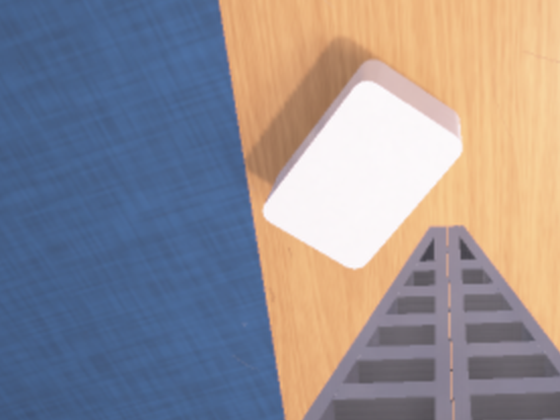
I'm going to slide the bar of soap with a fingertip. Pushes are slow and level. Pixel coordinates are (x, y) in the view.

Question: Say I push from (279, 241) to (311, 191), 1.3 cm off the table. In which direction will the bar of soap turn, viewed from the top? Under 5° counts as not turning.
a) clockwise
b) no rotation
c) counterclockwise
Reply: a
